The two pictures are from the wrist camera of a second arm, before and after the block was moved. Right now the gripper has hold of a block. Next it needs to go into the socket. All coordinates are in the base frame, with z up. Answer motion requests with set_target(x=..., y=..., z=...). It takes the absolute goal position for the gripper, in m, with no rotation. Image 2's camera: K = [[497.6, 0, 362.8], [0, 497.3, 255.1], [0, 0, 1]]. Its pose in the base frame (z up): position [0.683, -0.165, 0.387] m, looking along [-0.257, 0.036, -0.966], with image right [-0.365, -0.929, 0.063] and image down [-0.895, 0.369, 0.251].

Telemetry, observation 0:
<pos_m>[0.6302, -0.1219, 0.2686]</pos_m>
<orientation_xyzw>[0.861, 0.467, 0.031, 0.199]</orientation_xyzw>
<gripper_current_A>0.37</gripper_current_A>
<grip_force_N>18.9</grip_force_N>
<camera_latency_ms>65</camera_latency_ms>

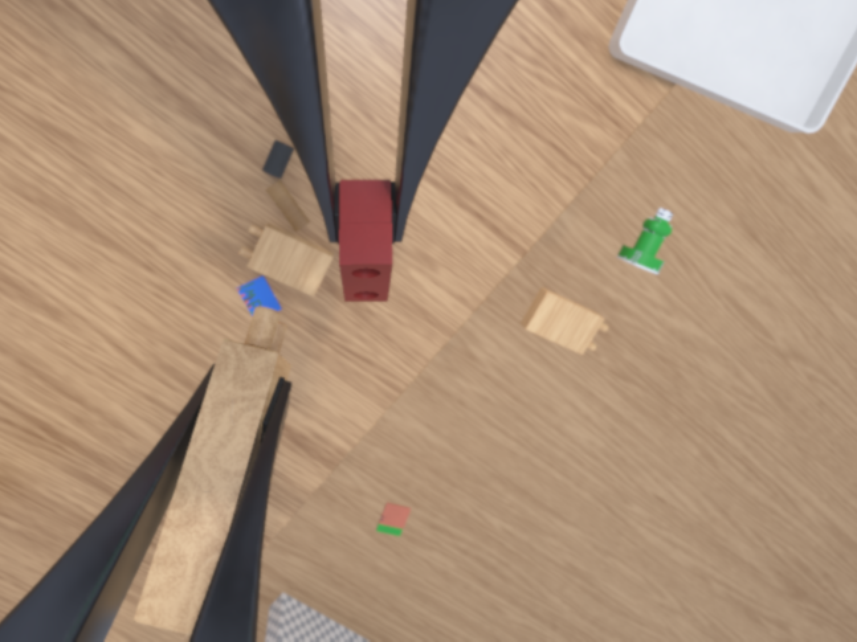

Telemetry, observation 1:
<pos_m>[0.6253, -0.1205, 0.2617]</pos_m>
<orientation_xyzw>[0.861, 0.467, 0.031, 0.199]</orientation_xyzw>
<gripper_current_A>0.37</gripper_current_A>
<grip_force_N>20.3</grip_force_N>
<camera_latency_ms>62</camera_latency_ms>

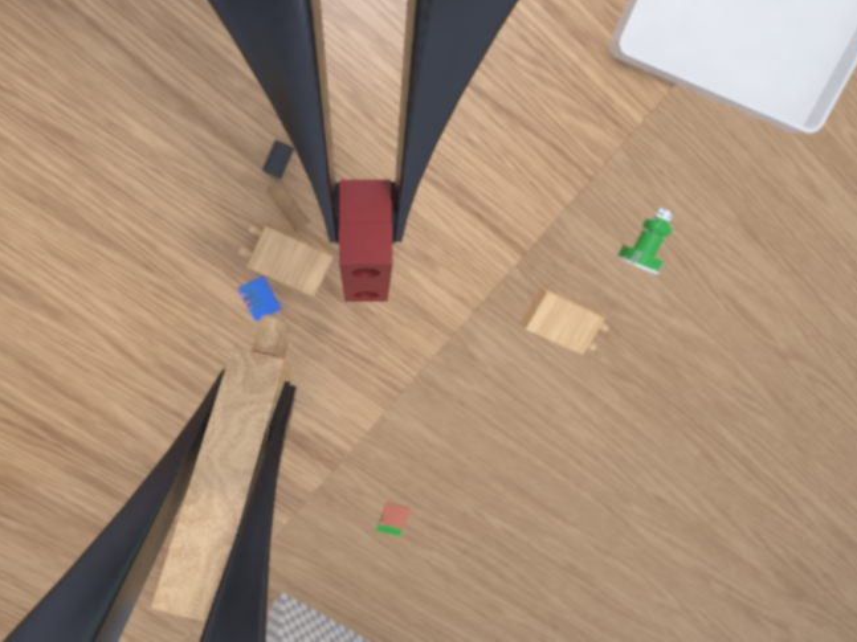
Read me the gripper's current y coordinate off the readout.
-0.1205
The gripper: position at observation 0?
[0.6302, -0.1219, 0.2686]
